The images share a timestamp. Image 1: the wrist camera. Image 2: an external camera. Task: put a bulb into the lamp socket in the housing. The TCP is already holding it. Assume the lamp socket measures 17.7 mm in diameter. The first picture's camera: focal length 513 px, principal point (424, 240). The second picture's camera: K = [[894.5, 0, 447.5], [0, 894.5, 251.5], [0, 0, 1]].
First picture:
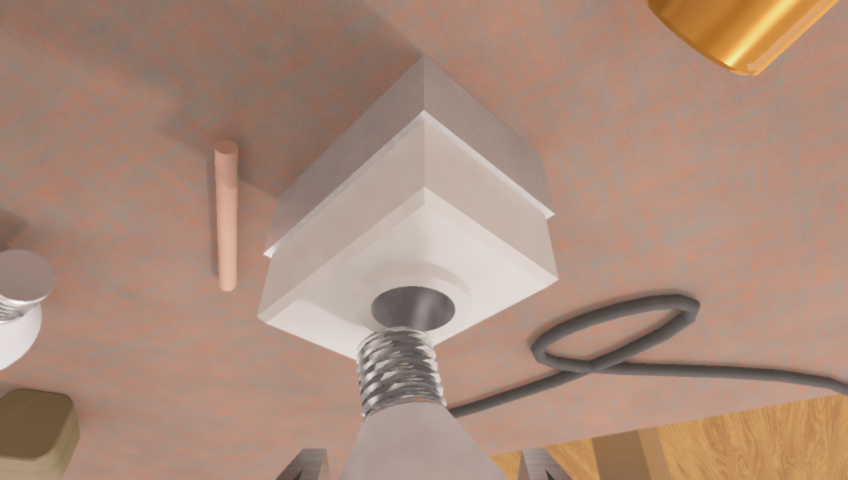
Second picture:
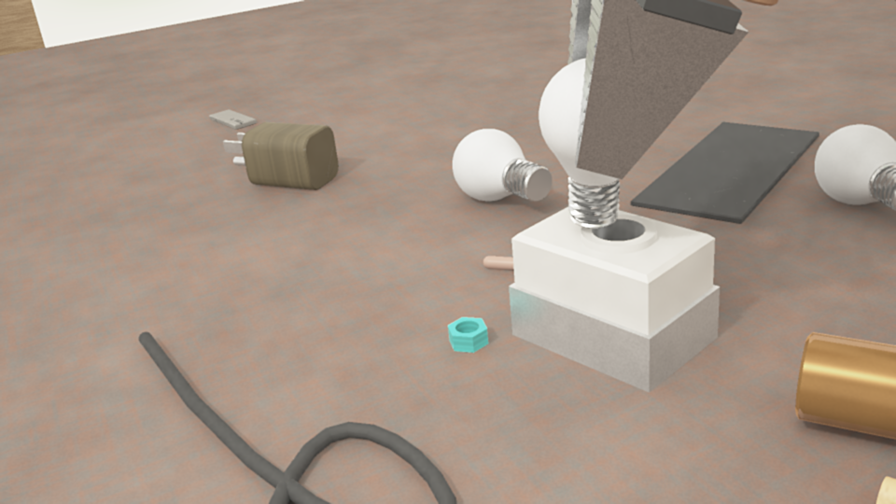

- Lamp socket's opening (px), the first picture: (413, 310)
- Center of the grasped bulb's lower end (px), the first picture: (394, 346)
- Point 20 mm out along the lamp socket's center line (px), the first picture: (411, 403)
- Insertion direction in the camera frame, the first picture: [0.00, -0.76, 0.65]
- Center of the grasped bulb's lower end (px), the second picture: (593, 215)
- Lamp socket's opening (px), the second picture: (618, 229)
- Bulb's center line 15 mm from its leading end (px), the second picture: (594, 177)
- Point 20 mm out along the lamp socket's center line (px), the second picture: (617, 174)
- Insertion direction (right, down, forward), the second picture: [0.10, 0.89, 0.44]
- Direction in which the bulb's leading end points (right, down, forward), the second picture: [0.08, 0.81, 0.58]
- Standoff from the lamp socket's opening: 4.0 mm
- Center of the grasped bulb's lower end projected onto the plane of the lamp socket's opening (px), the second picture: (593, 226)
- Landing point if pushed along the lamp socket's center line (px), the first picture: (395, 330)
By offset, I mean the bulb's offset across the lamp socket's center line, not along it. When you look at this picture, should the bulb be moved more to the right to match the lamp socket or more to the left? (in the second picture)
right
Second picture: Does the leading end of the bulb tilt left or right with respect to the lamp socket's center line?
Left
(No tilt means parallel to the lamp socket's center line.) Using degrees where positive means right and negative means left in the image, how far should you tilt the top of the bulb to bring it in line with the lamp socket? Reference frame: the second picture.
-2°
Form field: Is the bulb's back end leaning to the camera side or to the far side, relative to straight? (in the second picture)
The back end leans 9° to the camera side.
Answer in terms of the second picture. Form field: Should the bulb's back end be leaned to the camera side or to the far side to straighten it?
The back end should be leaned 9° to the far side.
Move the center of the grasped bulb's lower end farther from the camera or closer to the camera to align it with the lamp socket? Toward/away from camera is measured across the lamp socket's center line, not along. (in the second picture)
Closer
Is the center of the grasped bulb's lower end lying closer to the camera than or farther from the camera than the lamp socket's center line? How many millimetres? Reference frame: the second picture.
Farther, 3.2 mm
